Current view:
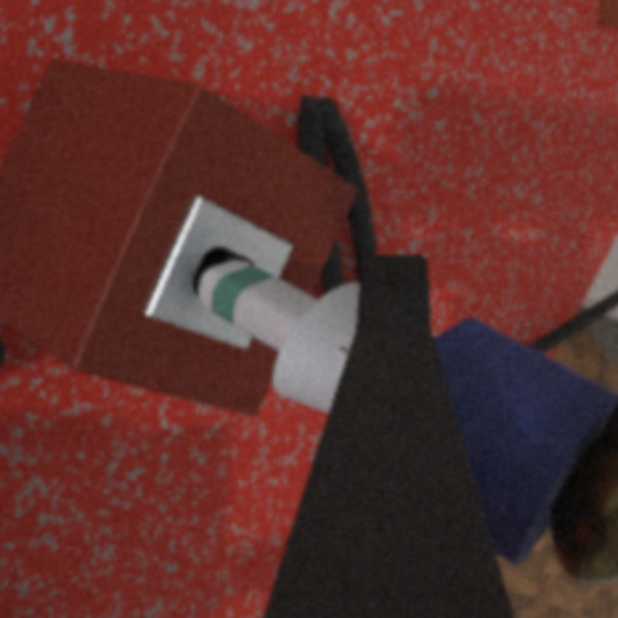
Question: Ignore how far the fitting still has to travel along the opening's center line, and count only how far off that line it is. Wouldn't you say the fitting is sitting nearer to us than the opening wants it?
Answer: Yes

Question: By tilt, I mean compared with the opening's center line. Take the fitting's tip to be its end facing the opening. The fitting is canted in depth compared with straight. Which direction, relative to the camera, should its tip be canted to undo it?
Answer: Away from the camera

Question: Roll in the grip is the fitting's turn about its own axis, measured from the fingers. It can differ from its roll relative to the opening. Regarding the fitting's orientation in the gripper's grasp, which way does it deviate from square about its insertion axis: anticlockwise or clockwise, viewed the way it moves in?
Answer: Clockwise

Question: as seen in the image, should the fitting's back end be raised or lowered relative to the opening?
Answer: it should be raised.

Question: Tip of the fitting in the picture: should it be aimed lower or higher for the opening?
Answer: lower

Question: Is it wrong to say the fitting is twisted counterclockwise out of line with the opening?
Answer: No
